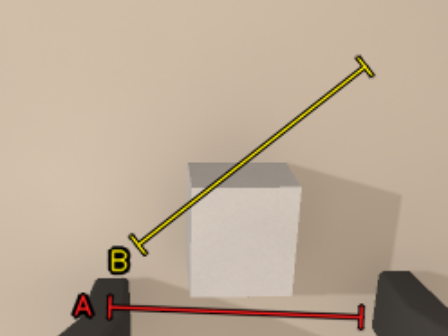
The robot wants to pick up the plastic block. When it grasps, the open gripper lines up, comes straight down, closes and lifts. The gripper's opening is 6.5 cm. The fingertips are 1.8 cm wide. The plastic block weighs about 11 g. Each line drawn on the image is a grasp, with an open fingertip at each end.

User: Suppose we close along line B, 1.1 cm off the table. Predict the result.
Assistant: It slips out as the fingers close.
